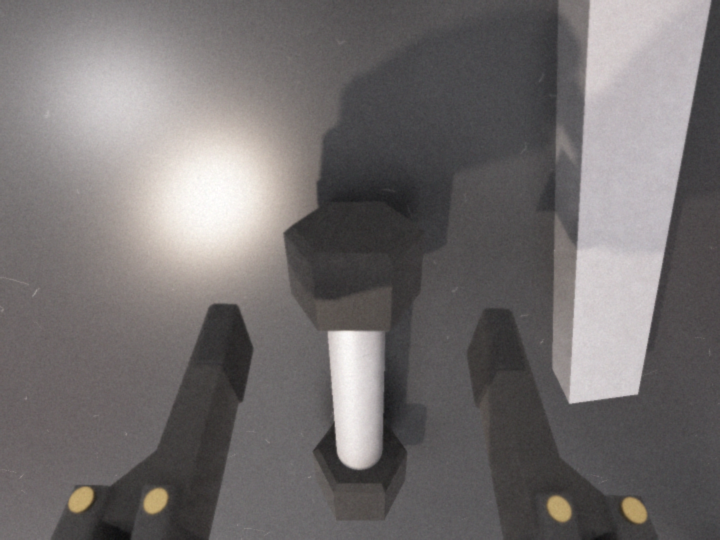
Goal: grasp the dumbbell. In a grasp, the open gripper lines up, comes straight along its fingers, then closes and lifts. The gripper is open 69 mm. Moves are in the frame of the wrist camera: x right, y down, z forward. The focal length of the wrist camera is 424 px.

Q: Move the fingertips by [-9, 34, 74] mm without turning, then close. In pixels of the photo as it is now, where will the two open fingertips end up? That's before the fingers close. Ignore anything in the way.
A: [269, 377] and [414, 379]

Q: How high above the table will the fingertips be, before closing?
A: 16 mm

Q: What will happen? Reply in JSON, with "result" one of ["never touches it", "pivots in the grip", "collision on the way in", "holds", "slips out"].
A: {"result": "holds"}
